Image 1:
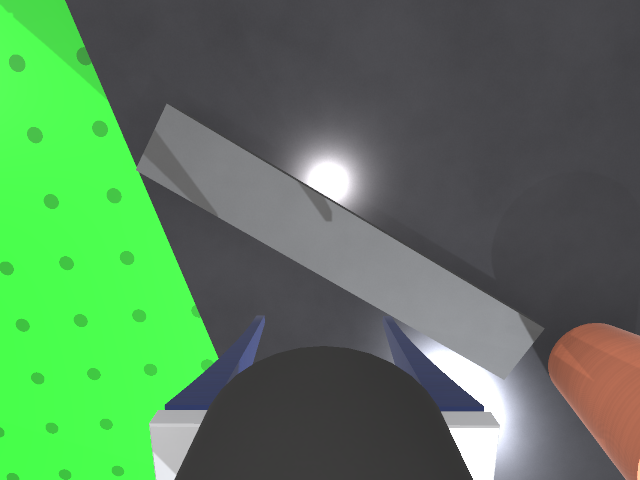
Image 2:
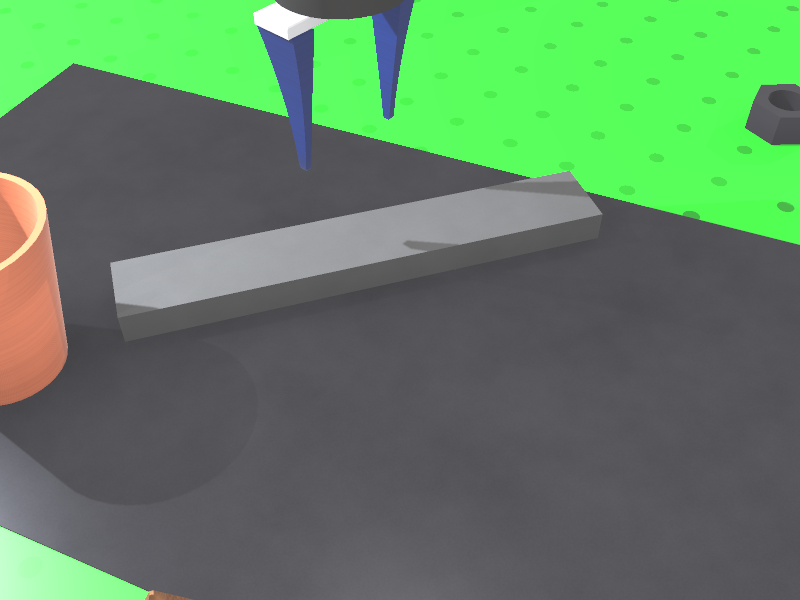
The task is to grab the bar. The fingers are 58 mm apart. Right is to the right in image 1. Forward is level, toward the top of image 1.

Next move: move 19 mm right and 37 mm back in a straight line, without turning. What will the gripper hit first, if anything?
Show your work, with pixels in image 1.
Path of the gripper's tip: [323, 319] to [360, 386]
Height above the table: 60 mm to 60 mm
Nothing is in the way.
Answer: Nothing
